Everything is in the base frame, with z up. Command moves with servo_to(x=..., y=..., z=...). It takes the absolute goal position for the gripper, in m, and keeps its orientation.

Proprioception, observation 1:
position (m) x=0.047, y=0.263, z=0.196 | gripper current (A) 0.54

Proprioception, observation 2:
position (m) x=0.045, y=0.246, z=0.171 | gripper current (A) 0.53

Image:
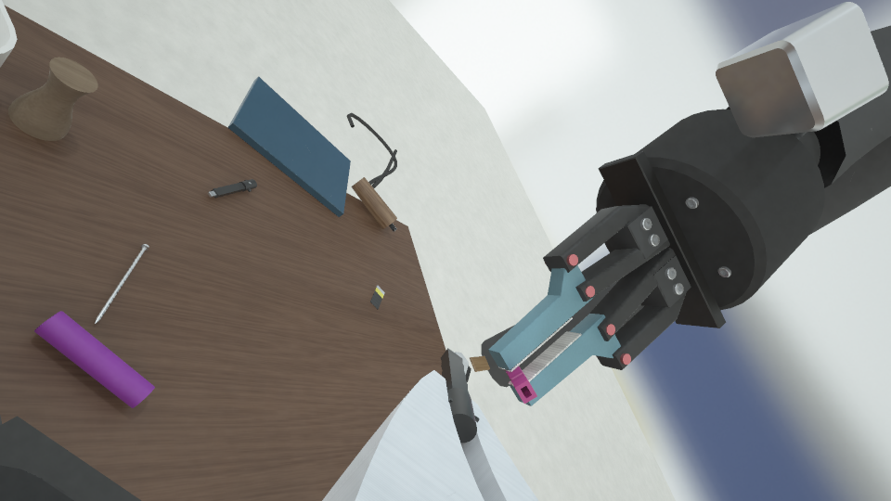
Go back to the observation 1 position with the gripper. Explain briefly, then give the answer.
Now at x=0.045, y=0.246, z=0.171
Move by x=0.002, y=0.017, z=0.025
x: 0.045 + 0.002 = 0.047
y: 0.246 + 0.017 = 0.263
z: 0.171 + 0.025 = 0.196
=> servo_to(x=0.047, y=0.263, z=0.196)
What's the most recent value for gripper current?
0.53 A
